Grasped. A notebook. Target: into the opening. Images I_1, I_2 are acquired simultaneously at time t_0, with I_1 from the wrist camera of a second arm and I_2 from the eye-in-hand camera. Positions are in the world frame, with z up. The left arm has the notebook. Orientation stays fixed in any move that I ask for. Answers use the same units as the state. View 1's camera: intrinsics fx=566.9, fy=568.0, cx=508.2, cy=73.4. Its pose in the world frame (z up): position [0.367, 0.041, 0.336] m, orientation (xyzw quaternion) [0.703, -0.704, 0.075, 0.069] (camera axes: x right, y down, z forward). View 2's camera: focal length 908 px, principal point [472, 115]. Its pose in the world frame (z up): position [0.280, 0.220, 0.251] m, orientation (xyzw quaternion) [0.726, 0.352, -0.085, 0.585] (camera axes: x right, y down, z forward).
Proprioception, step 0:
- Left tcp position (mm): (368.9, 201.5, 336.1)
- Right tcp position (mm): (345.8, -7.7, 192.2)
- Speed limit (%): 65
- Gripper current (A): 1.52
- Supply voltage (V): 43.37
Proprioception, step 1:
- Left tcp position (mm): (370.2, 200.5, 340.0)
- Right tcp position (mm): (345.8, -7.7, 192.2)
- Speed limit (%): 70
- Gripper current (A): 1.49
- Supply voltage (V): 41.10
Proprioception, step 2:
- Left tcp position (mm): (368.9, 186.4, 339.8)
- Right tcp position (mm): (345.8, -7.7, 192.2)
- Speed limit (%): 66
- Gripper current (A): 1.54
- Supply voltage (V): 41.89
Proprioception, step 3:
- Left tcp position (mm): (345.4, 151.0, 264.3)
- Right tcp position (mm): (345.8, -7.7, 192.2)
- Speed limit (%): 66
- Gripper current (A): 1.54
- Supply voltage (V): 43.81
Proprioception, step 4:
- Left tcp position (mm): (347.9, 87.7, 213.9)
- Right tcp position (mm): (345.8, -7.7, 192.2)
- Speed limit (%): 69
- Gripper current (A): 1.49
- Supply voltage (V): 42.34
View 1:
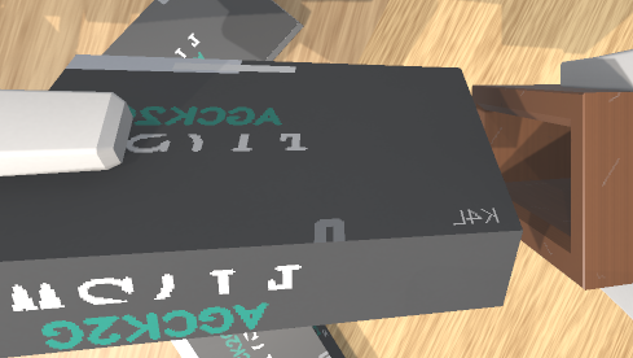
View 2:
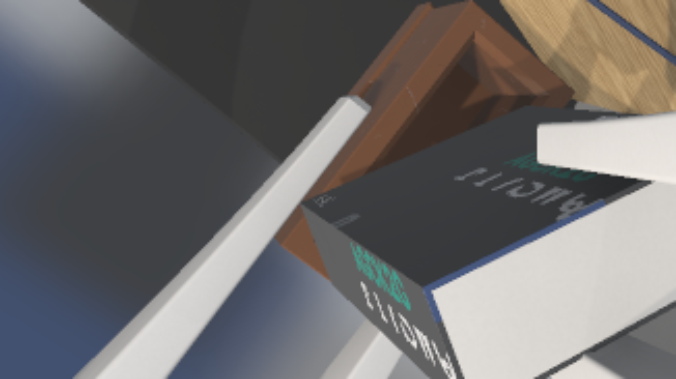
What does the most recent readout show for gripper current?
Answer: 1.49 A

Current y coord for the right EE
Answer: -7.7 mm

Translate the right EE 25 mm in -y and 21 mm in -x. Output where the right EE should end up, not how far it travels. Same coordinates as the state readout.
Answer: (324.8, -32.7, 192.2)

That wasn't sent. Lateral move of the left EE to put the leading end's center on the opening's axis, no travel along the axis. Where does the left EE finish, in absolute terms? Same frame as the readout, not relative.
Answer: (348.1, 88.6, 207.2)
